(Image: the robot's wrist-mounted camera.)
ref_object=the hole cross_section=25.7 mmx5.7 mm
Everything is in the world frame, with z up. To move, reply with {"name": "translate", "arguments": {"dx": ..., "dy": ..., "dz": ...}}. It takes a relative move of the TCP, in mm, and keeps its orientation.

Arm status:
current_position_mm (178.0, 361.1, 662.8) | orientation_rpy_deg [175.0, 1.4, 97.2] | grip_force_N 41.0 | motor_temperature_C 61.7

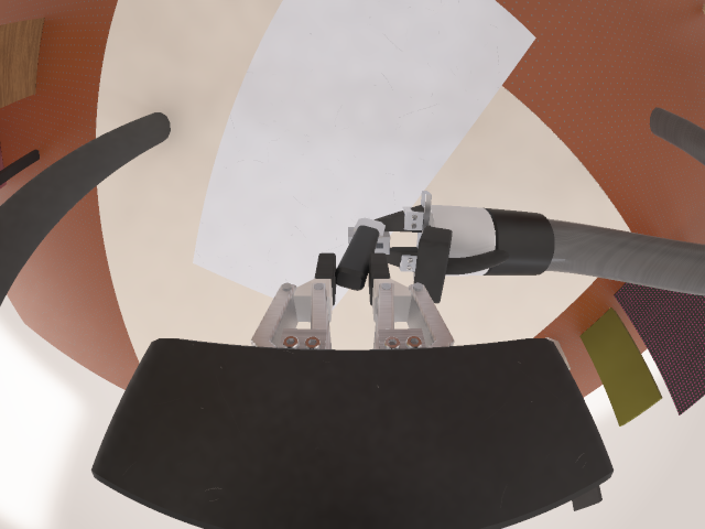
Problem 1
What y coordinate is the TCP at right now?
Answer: 361.1 mm
